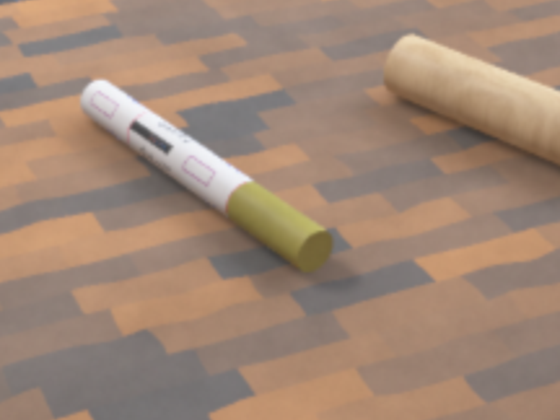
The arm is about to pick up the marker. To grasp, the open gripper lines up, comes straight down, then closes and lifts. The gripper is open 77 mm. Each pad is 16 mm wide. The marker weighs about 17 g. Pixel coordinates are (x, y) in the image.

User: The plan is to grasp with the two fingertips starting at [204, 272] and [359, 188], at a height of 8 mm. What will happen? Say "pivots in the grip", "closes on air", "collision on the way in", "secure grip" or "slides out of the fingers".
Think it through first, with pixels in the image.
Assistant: Way in: clear.
The fingers overlap it by 8 mm from their tips.
Width at the pads: 17 mm
Once gripped, the pads press on it about 5° from head-on.
Weight: about 17 g
Center of mass: [196, 168], 53 mm horizontally from the middle of where it's gripped
The pads can hold that.
Answer: secure grip
